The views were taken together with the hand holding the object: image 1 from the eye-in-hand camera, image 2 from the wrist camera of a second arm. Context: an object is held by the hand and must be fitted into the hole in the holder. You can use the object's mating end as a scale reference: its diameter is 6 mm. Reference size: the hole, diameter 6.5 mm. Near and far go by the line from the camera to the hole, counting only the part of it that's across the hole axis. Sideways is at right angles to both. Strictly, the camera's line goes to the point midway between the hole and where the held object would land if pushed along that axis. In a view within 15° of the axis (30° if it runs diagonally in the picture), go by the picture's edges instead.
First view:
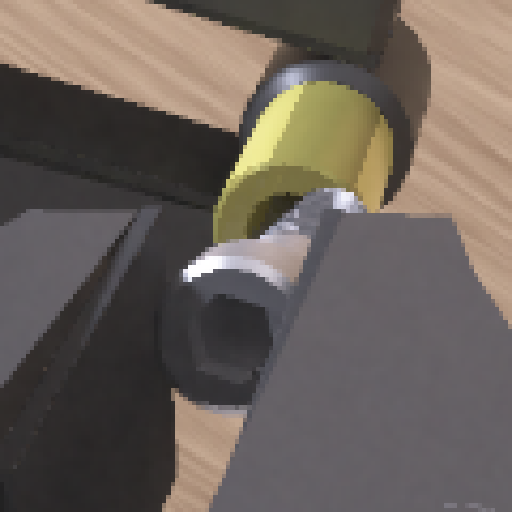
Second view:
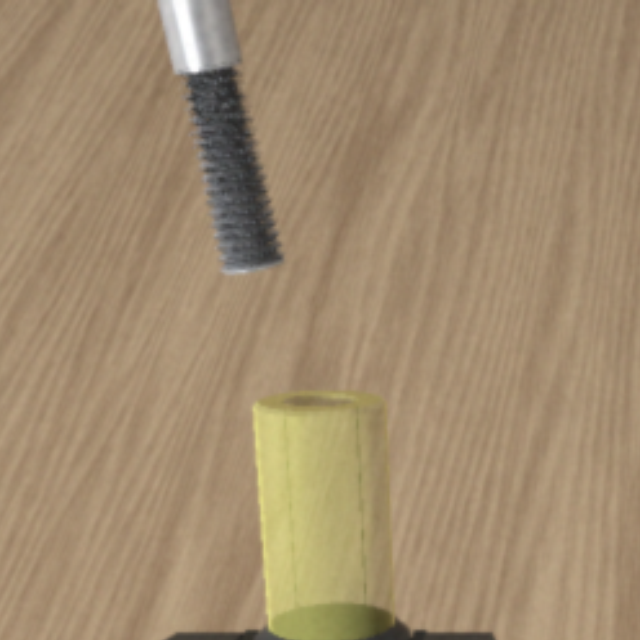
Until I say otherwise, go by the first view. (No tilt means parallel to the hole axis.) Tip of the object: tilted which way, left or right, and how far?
6° to the right

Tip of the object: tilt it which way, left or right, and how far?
6° to the left

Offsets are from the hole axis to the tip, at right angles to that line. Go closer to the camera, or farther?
Farther.

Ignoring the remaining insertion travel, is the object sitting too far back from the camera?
No.

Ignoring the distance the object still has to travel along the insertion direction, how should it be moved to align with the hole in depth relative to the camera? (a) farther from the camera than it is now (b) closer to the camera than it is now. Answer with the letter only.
a

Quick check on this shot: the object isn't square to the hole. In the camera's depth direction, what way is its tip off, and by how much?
Away from the camera, 8°

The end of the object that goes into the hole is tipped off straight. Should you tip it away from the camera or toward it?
toward

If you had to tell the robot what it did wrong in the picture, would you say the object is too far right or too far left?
I'd say it's too far right.

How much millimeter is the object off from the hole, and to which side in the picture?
3 mm to the right
